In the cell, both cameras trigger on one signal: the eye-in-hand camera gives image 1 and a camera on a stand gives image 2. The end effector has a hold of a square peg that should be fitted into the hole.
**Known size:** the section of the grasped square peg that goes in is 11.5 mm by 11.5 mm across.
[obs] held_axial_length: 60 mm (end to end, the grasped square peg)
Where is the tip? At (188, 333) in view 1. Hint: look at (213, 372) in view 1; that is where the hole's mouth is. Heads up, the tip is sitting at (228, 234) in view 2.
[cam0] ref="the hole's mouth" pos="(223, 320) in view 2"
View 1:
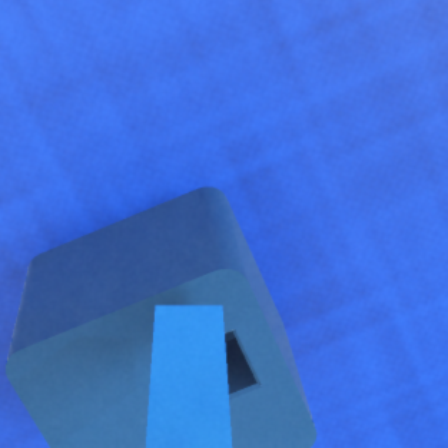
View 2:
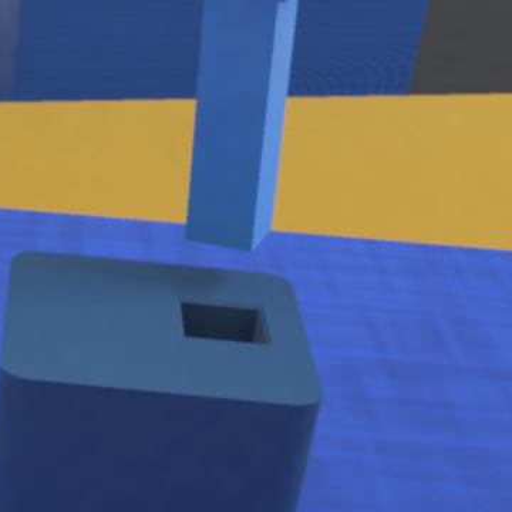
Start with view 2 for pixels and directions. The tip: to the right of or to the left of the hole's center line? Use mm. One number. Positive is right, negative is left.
-2

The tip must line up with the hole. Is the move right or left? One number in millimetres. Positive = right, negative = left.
2

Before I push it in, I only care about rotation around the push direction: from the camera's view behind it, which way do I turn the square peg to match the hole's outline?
Counterclockwise

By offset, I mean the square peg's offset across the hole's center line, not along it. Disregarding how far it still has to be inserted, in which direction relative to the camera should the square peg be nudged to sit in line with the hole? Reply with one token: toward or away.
toward

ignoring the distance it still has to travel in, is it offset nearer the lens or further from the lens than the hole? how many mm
further from the lens, 16 mm

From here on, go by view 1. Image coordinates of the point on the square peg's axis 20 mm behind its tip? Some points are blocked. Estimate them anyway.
(188, 414)

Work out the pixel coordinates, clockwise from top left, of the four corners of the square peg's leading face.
(155, 305), (222, 305), (221, 361), (156, 361)

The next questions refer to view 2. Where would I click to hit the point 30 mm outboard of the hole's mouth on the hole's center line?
(254, 144)

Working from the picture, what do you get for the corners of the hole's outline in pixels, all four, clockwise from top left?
(180, 298), (259, 306), (267, 342), (185, 334)

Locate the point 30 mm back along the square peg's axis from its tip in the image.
(245, 58)

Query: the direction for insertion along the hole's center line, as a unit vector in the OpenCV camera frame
[-0.08, 0.86, 0.51]

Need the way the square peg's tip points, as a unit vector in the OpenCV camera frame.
[-0.01, 0.87, 0.49]

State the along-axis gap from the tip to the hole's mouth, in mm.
9 mm

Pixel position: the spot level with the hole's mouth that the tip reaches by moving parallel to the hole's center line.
(220, 279)

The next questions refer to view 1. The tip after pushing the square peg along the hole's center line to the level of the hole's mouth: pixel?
(185, 306)

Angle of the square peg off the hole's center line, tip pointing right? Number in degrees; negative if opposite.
4

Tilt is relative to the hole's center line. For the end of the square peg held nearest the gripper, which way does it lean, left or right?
left
